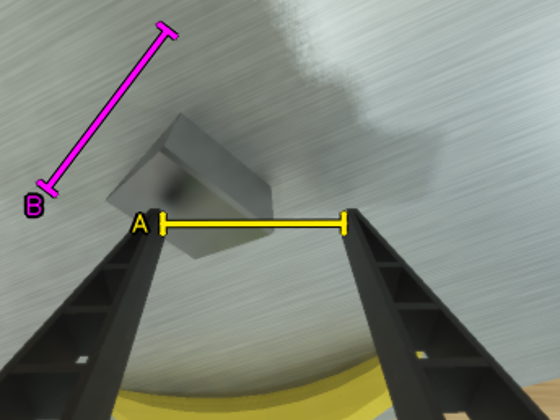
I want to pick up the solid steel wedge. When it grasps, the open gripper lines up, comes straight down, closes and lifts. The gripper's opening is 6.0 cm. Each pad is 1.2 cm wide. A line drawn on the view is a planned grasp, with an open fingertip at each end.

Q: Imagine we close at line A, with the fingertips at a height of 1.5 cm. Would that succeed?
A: No.
